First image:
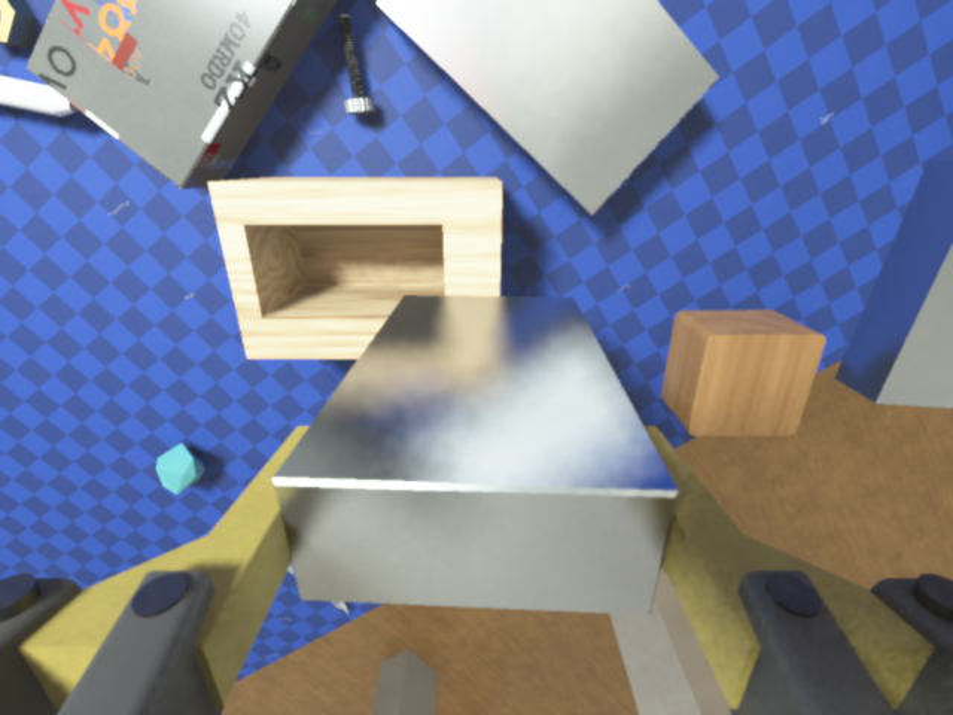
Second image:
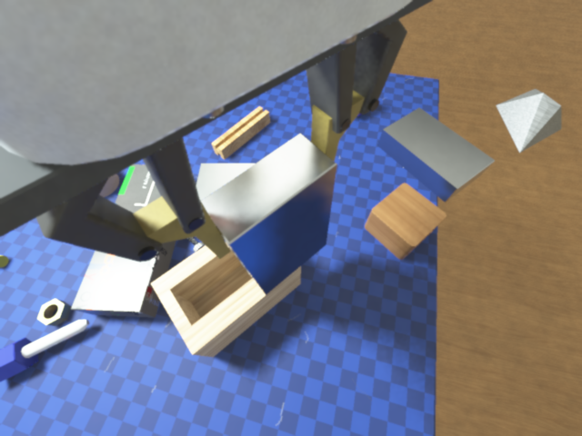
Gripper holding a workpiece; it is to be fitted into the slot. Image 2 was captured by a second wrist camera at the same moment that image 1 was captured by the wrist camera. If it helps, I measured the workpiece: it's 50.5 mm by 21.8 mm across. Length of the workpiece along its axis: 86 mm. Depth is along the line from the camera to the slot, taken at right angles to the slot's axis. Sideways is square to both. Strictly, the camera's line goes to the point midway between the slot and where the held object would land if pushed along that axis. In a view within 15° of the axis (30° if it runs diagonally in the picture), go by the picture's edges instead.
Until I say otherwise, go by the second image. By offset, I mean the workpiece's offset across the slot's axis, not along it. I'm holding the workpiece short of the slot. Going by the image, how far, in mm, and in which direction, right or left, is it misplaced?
44 mm, right
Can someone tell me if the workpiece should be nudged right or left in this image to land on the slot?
It should be nudged left.
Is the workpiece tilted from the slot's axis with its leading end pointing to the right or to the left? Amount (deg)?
right, 3°
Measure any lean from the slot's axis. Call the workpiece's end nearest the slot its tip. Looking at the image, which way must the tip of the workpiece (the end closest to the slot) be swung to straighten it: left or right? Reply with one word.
left
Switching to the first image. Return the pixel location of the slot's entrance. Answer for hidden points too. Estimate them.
x=348, y=273
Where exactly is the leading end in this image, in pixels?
x=487, y=329
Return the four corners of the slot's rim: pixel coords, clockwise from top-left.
x=242, y=224, x=443, y=224, x=445, y=318, x=261, y=318
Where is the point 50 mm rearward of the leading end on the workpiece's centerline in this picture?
x=481, y=412
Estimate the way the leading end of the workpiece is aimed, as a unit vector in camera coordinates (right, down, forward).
[0.05, -0.40, 0.92]
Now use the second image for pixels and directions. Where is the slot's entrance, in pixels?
x=219, y=277
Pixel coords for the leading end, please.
x=286, y=257
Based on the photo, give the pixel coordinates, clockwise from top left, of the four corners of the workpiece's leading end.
x=246, y=269, x=304, y=224, x=324, y=245, x=266, y=294
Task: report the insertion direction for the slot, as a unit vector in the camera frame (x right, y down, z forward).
[0.03, 0.48, 0.88]
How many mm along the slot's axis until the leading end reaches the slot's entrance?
1 mm
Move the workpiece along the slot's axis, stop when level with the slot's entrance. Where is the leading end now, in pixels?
x=286, y=257
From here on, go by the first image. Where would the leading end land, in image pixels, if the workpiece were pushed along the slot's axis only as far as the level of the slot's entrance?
x=487, y=328
